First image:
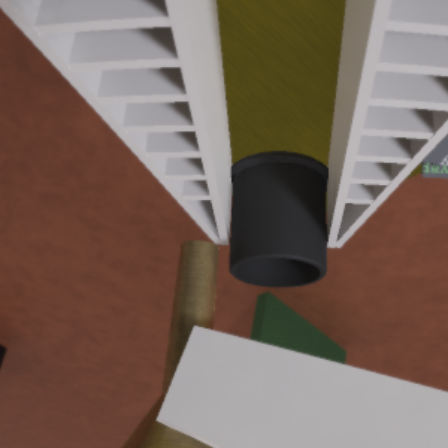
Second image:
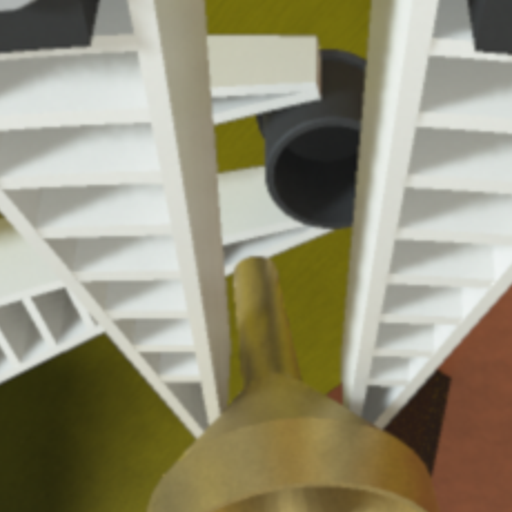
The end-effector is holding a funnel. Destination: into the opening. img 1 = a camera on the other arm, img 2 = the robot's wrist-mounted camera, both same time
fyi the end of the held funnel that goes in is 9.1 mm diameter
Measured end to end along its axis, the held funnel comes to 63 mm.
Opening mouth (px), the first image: (277, 273)
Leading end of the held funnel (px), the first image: (199, 246)
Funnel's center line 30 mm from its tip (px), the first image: (185, 399)
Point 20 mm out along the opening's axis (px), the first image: (275, 363)
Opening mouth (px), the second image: (332, 176)
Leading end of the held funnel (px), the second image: (254, 272)
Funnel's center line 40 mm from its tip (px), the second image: (281, 446)
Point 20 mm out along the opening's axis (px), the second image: (340, 248)
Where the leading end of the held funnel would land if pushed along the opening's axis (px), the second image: (254, 270)
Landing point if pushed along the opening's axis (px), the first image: (200, 243)
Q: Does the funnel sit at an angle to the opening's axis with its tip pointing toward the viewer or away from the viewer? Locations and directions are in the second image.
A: Toward
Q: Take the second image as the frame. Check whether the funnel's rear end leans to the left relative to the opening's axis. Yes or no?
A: No
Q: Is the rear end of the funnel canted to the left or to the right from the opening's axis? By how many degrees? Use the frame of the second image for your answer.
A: Right, 5°
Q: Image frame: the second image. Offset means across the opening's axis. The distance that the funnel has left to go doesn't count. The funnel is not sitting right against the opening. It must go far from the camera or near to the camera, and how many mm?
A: Near to the camera, by 18.3 mm.
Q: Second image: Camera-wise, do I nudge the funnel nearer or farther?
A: nearer
